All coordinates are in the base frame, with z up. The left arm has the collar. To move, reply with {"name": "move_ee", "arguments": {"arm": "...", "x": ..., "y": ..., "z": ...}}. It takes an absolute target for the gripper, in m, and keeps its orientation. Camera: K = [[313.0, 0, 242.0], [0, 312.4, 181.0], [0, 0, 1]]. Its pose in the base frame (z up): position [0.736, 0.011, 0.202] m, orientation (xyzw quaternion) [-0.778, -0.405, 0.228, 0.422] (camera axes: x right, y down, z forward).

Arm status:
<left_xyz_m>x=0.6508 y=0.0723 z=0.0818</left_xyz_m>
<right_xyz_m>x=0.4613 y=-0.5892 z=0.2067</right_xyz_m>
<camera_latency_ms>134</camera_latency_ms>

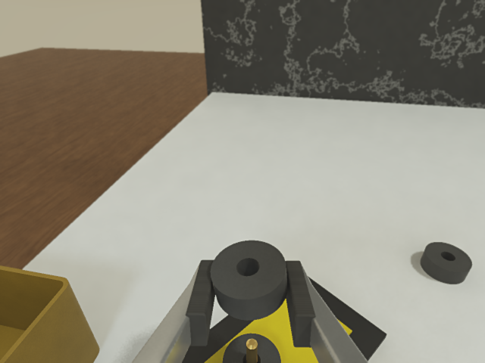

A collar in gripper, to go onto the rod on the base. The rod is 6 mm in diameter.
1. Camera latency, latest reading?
134 ms

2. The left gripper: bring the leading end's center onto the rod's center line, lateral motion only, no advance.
{"name": "move_ee", "arguments": {"arm": "left", "x": 0.6515, "y": 0.0723, "z": 0.0818}}

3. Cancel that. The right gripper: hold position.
{"name": "move_ee", "arguments": {"arm": "right", "x": 0.4613, "y": -0.5892, "z": 0.2067}}
